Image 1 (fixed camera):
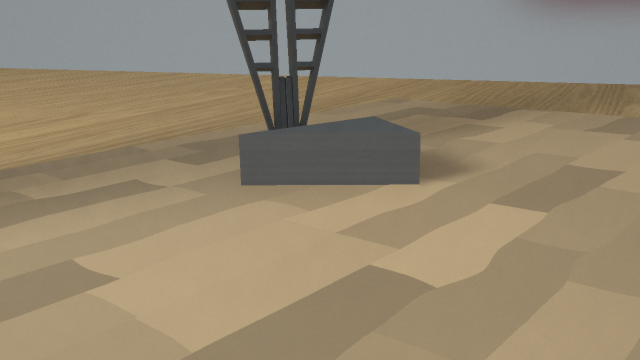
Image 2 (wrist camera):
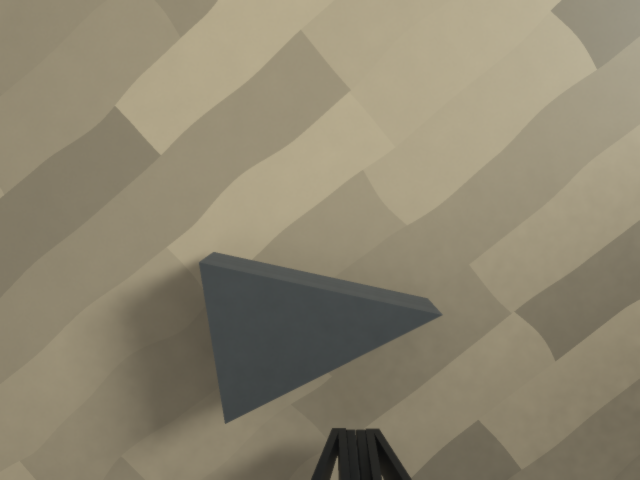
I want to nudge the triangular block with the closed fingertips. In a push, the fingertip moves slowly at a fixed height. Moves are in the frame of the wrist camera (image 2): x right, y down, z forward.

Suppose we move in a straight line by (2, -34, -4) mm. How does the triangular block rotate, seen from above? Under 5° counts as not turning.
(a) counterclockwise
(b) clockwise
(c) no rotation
a
